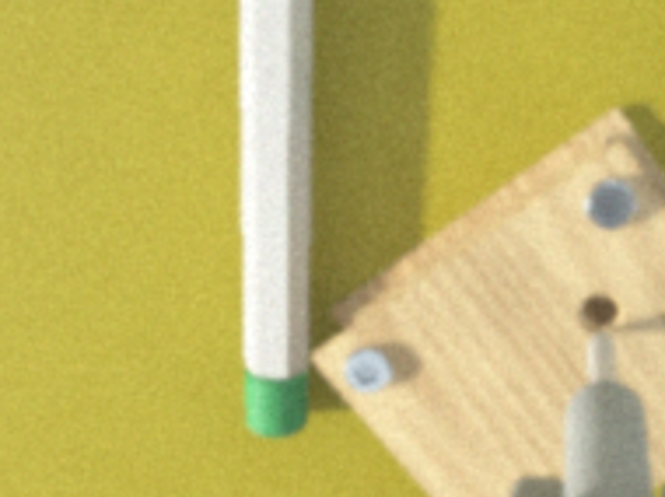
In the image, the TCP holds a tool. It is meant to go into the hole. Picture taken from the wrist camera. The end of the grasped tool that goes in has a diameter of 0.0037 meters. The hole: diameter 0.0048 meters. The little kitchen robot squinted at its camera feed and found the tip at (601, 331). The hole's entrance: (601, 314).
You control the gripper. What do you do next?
Shift the tool 2.4 mm closer to the camera. Then push it straight in.
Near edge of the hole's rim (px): (600, 297)
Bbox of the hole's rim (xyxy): [583, 296, 619, 330]
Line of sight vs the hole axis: 22°
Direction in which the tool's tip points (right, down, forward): [0.02, -0.48, 0.88]
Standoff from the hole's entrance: 0.2 mm
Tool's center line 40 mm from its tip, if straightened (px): (608, 475)
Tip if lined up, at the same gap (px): (601, 314)
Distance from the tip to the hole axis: 2.4 mm
